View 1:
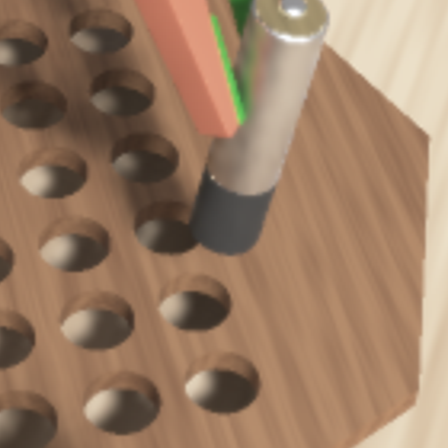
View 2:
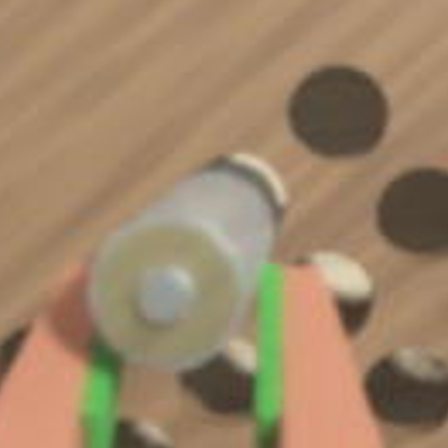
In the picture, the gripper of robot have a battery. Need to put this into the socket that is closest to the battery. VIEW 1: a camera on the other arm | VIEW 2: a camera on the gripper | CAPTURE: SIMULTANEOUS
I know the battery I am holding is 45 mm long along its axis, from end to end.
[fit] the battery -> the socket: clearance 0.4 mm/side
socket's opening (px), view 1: (194,302)
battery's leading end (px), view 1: (224,228)
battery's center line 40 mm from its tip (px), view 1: (284,32)
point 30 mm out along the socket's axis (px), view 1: (211,169)
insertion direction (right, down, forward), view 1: [-0.13, 0.73, 0.67]
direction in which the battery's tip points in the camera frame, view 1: [-0.24, 0.72, 0.65]
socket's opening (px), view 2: (235,203)
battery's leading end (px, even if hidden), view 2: (227,213)
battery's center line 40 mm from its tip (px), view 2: (175,283)
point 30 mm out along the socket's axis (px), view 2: (225,273)
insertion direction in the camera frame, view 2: [0.00, -0.23, 0.97]
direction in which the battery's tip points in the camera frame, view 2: [0.05, -0.14, 0.99]
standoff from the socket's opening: 19 mm
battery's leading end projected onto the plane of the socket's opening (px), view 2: (234,176)
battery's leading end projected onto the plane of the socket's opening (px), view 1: (213,308)
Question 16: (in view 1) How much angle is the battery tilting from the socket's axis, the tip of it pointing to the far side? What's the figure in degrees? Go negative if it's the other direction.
-1.0
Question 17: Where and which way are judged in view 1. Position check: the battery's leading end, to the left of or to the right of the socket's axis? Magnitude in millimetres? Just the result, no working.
right, 3 mm
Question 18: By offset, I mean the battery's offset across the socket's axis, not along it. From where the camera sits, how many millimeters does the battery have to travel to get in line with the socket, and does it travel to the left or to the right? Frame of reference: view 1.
3 mm, to the left
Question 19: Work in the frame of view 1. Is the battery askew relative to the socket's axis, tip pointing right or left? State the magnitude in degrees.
left, 6.3°
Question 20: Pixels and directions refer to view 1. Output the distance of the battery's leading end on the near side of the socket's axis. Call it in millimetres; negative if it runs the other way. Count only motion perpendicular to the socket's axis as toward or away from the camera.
1
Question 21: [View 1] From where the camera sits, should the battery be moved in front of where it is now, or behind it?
behind
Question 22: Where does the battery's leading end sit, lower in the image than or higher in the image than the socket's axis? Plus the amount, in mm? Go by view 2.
higher, 3 mm
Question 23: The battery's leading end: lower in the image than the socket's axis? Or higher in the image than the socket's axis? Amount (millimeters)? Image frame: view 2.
higher, 3 mm
